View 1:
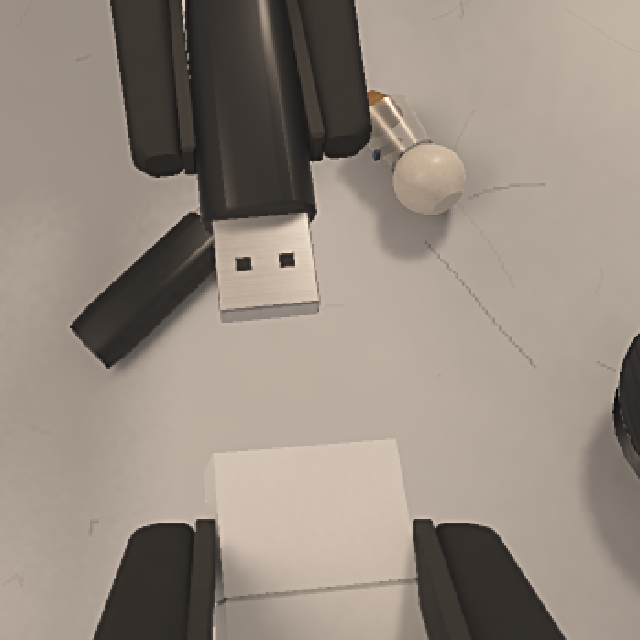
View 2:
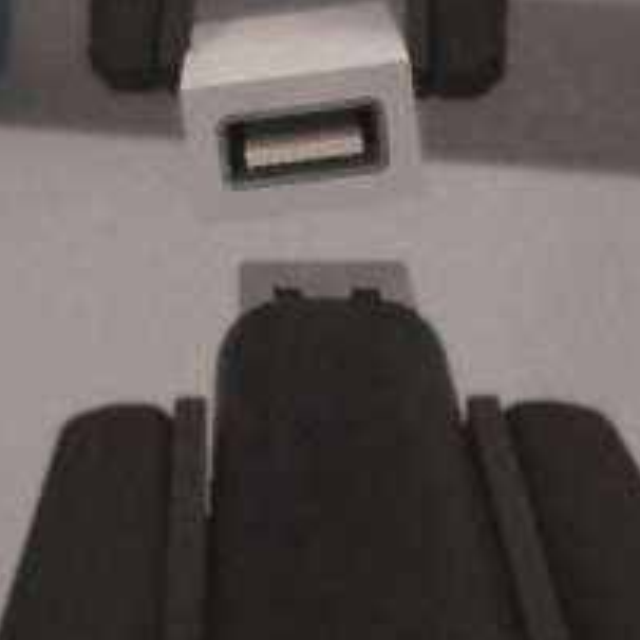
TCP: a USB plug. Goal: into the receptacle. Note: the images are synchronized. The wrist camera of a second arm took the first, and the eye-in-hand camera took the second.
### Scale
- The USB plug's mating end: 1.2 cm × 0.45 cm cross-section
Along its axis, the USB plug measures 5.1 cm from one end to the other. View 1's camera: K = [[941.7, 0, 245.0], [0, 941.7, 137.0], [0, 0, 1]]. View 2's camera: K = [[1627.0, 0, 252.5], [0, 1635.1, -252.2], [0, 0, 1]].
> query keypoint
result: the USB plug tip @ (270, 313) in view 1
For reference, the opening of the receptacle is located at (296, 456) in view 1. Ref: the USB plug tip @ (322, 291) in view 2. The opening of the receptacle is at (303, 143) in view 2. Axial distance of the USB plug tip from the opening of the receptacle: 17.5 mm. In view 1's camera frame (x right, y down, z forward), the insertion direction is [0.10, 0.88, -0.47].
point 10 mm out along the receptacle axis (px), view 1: (285, 363)
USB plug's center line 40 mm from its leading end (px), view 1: (239, 40)
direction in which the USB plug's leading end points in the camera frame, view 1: [0.10, 0.87, -0.49]
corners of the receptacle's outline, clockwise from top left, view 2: (223, 123), (375, 103), (383, 164), (231, 183)
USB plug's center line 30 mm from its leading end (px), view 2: (348, 523)
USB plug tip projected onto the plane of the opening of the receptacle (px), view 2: (312, 208)
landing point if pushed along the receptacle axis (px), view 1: (287, 465)
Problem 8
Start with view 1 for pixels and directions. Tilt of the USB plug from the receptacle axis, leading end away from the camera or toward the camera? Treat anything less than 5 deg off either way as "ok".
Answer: ok
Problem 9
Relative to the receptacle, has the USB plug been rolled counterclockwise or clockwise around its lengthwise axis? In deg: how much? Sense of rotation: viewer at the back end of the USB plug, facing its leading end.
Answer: clockwise, 8 deg
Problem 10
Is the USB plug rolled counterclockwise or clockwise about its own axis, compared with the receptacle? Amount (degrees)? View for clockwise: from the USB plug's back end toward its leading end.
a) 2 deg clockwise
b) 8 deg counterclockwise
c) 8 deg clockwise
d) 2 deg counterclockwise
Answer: c
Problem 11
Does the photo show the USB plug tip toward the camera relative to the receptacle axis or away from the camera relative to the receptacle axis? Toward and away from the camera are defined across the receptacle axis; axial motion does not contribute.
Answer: away
